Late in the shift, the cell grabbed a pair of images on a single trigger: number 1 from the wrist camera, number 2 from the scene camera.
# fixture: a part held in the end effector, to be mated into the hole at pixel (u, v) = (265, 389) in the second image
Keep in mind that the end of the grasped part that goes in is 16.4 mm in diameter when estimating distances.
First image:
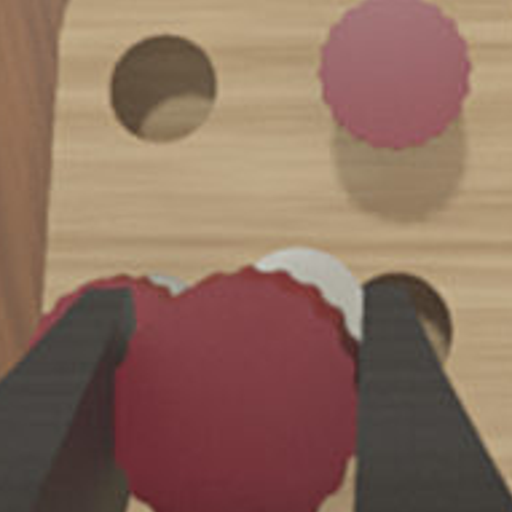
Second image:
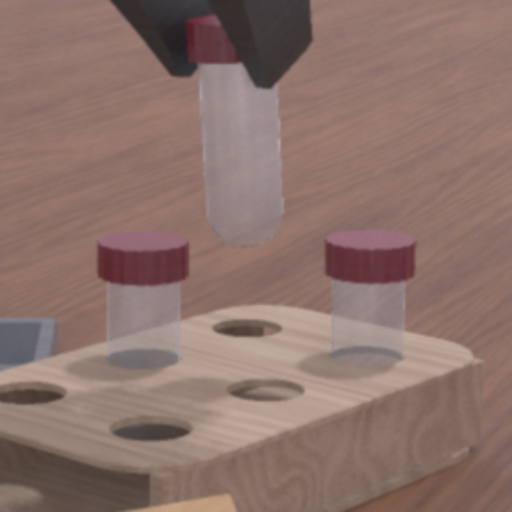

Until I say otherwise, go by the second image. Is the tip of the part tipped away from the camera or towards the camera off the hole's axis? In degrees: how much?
0 degrees

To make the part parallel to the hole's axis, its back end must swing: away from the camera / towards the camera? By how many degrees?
0 degrees
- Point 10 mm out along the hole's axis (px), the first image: (396, 341)

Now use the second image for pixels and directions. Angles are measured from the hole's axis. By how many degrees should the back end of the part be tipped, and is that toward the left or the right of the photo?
3°, toward the right.

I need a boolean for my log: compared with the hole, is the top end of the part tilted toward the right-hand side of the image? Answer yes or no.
no
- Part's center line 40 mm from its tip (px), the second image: (237, 60)
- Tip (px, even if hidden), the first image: (306, 309)
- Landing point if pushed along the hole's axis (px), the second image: (245, 373)
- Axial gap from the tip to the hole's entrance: 28.6 mm
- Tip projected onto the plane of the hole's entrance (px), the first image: (320, 286)

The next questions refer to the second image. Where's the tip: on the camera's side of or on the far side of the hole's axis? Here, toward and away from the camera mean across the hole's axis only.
Far side

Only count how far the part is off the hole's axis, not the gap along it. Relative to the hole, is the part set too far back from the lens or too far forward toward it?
Too far back from the lens, 12.2 mm.
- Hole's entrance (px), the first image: (396, 331)

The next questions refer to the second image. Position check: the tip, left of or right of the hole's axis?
Left
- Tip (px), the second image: (246, 246)
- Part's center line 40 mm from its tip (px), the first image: (252, 385)

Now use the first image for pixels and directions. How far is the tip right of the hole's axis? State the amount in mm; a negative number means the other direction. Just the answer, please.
-11.3

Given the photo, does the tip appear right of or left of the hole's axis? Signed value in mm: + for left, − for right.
11.3
